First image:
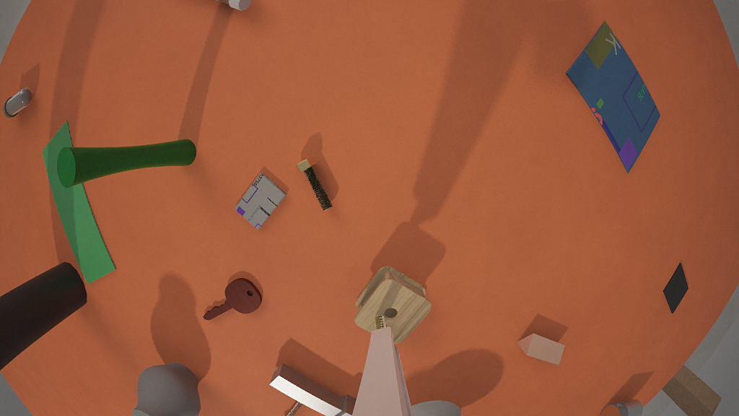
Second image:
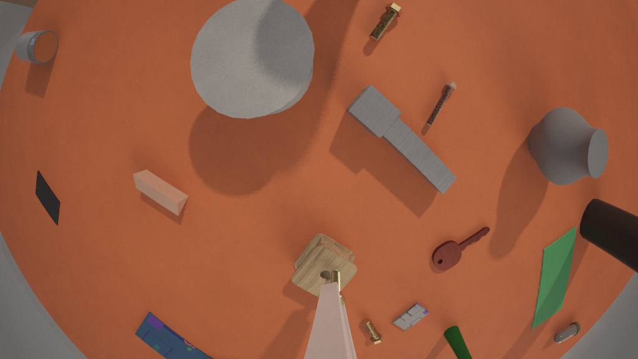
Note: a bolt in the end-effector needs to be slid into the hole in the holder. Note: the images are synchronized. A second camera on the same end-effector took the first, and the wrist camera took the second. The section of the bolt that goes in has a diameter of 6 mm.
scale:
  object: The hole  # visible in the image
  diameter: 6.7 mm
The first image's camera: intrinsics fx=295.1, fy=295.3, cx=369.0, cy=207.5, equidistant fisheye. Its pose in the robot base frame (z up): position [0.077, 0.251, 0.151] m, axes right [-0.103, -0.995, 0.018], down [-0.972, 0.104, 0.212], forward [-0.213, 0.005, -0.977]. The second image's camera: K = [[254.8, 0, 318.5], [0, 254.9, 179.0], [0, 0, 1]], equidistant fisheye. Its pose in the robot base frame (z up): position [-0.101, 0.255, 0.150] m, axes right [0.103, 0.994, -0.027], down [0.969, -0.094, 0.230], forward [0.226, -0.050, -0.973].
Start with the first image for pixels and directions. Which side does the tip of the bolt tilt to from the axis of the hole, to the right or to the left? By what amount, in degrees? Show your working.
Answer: Tip at x=379, y=319
10 mm back along its center line: x=381, y=330
If it were straight, that would be at x=380, y=330
The difference has a component of 0.6 px to the right
At about 2.01 px/mm, that's 0.6 / 2.01 = 0.3 mm
Its back end leans asin(0.3 / 10) = 2° that way, so its tip points to the left
So: Left, 2°
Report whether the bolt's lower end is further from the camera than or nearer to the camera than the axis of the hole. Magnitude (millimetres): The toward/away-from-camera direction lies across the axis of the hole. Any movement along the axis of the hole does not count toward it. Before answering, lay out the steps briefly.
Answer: The first image: tip at x=379, y=319, hole at x=391, y=314
The second image: tip at x=335, y=273, hole at x=325, y=275
Let g be the gap along the axis, d the offset away from the first image's camera, and s the offset to the right in the first image
s ≈ -6.3 mm
In the first image it looks 1.9 mm out along the axis: 0.55 g + 0.84 d + 0.03 s = 1.9
In the second image it looks -1.4 mm out along the axis: 0.57 g - 0.81 d + 0.1 s = -1.4
Solving: g = 1.1 mm, d = 1.7 mm
So: Further, 1.7 mm
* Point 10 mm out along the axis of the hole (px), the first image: x=392, y=324
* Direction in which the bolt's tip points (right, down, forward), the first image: [-0.05, -0.20, 0.98]
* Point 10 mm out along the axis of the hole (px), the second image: x=325, y=285
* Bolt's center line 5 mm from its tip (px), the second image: x=335, y=278
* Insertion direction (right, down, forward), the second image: [0.03, -0.23, 0.97]
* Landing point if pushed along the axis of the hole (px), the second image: x=335, y=272
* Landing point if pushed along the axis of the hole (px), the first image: x=379, y=318
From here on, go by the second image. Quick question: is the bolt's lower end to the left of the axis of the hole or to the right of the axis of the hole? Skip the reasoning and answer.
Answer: Right
